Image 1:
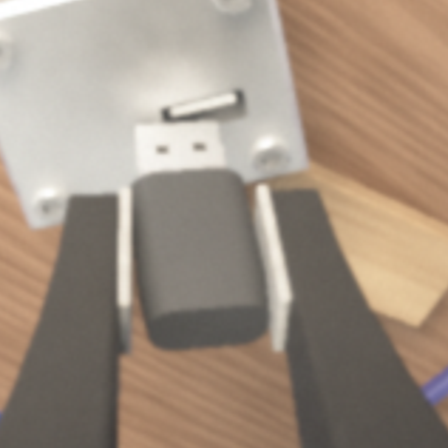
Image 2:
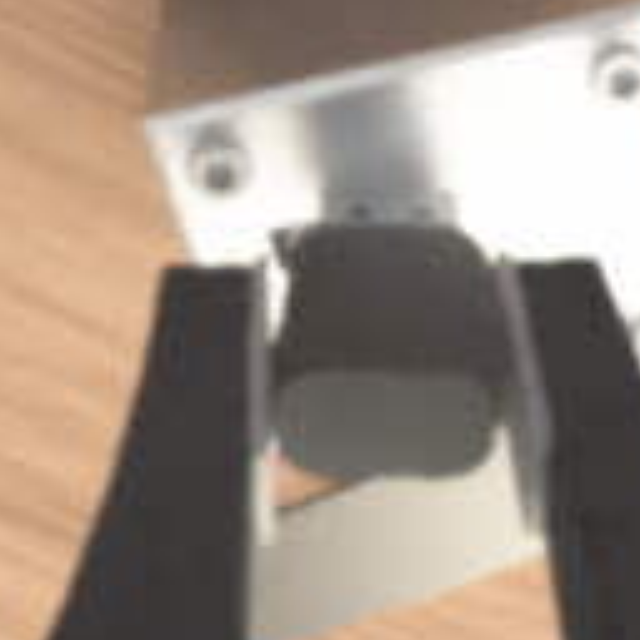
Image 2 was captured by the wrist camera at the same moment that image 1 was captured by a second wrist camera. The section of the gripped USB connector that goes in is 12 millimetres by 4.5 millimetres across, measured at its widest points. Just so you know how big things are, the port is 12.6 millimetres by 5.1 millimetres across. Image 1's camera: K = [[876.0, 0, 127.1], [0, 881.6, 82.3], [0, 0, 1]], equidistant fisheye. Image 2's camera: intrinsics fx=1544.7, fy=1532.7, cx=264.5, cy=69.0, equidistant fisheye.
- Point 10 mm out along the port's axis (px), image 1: (210, 150)
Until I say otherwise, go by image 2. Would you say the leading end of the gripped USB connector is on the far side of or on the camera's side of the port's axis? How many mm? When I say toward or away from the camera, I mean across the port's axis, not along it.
2.7 mm to the camera's side
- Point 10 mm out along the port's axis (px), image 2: (344, 302)
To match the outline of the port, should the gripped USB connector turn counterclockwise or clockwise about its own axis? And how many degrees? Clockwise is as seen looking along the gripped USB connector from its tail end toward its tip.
14 deg counterclockwise
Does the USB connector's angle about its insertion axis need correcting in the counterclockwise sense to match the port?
Yes.
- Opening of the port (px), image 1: (204, 112)
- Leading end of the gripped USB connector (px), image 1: (175, 134)
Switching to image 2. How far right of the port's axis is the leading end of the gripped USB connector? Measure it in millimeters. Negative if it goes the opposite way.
+4.5
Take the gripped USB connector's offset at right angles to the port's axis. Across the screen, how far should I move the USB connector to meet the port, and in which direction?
4.5 mm to the left
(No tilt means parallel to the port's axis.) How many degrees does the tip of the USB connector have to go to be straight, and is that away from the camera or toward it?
9°, toward the camera
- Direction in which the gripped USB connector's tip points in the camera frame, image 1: [-0.07, -0.61, 0.79]
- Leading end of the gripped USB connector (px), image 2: (390, 211)
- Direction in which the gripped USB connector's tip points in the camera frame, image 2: [0.08, -0.31, 0.95]
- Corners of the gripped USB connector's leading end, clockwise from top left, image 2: (320, 186), (460, 188), (459, 236), (320, 234)
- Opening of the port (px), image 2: (340, 236)
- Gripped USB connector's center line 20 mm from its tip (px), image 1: (193, 233)
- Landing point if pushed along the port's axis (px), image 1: (175, 130)
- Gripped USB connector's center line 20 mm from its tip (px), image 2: (387, 318)
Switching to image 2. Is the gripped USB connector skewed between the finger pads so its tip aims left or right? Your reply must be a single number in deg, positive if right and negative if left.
+4
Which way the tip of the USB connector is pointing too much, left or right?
It points too much to the right.
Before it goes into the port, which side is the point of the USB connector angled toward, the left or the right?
It's angled toward the right.
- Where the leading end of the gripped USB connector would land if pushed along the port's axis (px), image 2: (389, 206)
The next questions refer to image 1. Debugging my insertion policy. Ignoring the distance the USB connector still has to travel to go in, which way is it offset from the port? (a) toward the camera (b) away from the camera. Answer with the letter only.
b
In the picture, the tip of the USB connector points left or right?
left
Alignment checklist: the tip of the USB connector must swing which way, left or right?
right
